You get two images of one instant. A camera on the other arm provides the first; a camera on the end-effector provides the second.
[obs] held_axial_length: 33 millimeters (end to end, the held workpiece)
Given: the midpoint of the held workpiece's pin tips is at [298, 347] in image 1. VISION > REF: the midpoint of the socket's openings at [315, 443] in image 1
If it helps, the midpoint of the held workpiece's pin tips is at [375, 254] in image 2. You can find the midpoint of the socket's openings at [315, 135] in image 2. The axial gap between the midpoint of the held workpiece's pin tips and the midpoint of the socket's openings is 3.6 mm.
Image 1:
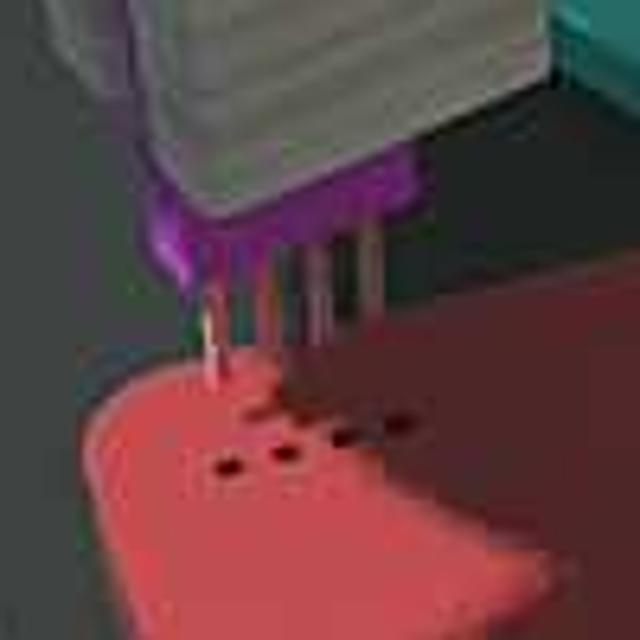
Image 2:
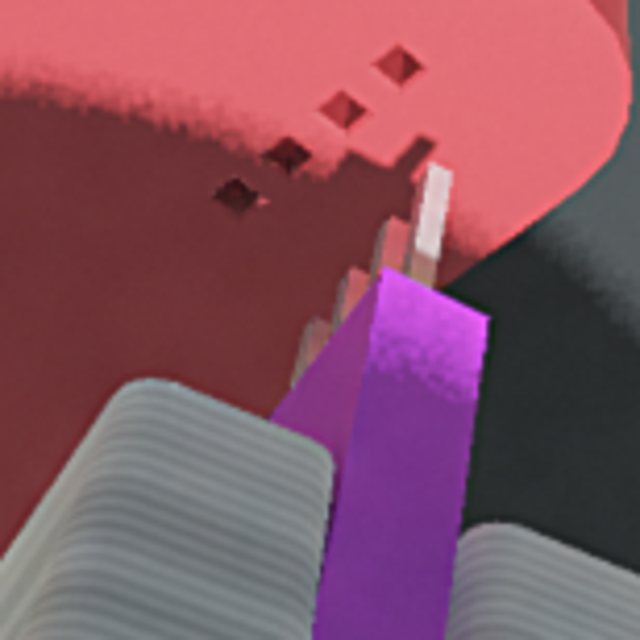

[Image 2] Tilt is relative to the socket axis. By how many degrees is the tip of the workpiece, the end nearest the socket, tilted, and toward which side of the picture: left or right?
3° to the right
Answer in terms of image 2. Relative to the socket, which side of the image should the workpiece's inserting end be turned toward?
Left
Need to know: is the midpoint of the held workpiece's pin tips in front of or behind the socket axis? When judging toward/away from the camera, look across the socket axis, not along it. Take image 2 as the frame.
Behind
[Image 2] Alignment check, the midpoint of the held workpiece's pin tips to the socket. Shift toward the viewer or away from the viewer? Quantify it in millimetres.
Toward, 3.2 mm
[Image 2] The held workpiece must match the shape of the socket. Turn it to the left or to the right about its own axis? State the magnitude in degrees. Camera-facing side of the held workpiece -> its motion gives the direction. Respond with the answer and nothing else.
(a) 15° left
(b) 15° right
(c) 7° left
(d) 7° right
b
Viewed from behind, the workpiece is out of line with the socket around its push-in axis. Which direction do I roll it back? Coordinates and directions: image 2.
Clockwise
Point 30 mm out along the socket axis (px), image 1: [248, 27]
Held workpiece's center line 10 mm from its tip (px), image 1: [284, 216]
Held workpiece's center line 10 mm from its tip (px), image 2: [341, 418]
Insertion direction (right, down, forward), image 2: [-0.01, -0.59, 0.81]
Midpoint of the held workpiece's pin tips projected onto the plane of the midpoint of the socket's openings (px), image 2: [382, 201]
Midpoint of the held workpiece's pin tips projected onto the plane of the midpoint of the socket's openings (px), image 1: [306, 393]
